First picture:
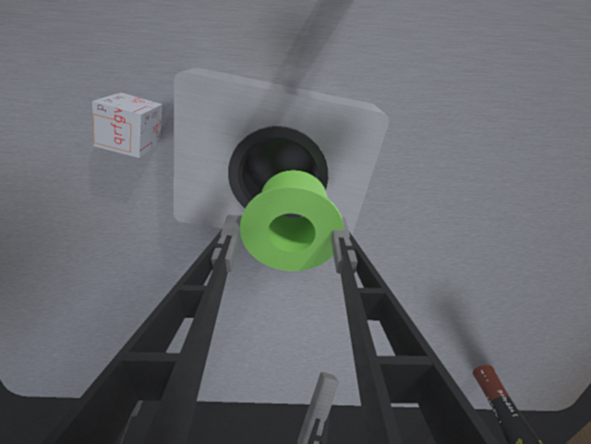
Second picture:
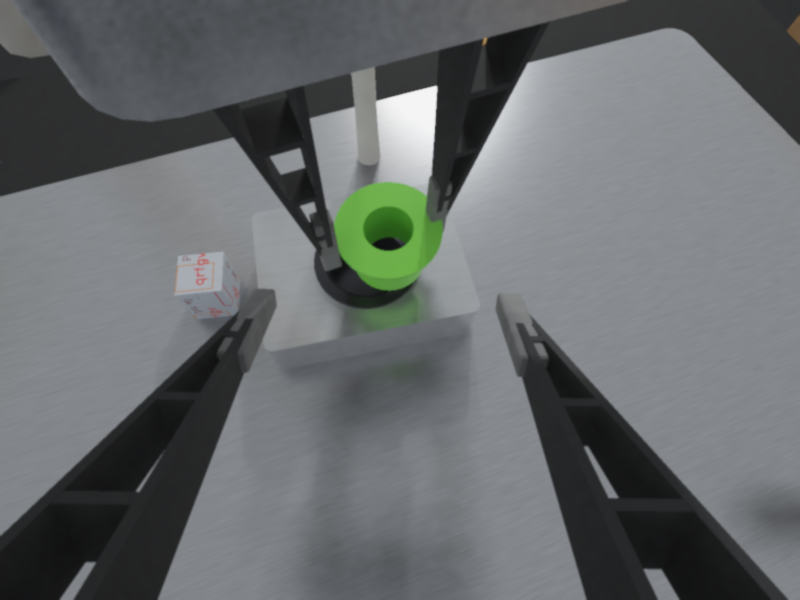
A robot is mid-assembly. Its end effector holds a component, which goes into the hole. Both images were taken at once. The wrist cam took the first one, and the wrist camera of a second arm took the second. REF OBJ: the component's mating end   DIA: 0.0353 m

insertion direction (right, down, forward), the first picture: [0.00, -0.50, 0.87]
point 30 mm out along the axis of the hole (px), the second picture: [363, 225]
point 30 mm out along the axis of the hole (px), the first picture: [275, 201]
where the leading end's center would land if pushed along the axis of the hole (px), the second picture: [389, 267]
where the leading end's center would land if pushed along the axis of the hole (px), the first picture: [294, 192]
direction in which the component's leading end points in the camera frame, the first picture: [0.04, -0.57, 0.82]

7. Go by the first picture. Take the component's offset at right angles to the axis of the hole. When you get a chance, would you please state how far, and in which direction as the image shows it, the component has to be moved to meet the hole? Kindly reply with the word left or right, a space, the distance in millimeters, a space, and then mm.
left 9.3 mm

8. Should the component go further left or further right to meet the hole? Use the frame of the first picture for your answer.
left

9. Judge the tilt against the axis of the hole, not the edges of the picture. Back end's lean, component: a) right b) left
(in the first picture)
b

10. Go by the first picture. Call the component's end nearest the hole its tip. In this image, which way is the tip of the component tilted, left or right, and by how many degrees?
Right, 2 degrees

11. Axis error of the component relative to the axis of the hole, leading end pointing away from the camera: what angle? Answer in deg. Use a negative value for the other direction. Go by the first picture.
-5

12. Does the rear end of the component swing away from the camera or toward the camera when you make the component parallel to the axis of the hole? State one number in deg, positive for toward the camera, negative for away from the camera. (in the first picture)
5
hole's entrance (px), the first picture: [278, 177]
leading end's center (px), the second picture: [389, 257]
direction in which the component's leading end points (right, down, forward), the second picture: [-0.01, 0.35, 0.94]
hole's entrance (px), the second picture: [367, 259]
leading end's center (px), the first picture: [294, 200]

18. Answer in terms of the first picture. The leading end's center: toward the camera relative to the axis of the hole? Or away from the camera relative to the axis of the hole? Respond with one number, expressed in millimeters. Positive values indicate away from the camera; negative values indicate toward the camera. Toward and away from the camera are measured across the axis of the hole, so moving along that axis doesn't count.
8.4

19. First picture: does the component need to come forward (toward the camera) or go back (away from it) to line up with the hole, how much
forward, 8.4 mm
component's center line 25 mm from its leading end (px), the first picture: [291, 228]

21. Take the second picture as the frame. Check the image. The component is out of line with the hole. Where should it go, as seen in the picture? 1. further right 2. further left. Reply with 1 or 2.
2
